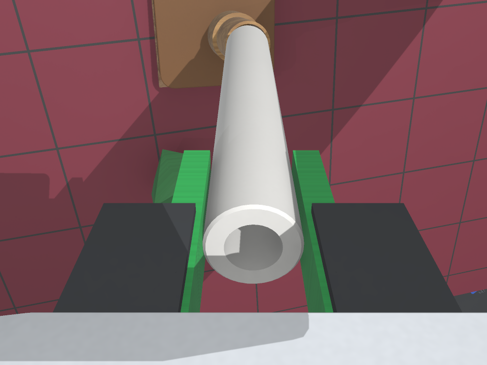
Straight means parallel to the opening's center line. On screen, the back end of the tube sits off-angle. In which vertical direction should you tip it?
Up

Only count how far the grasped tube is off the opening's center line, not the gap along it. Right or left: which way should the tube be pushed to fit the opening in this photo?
It should be pushed to the right.

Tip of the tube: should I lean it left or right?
Left.

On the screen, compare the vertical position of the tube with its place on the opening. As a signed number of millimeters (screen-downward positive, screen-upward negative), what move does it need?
+0.7 mm

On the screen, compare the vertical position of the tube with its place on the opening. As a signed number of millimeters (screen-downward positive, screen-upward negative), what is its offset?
-0.7 mm

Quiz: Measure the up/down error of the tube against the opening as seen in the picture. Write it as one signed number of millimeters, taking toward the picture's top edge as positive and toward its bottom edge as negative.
+0.7 mm
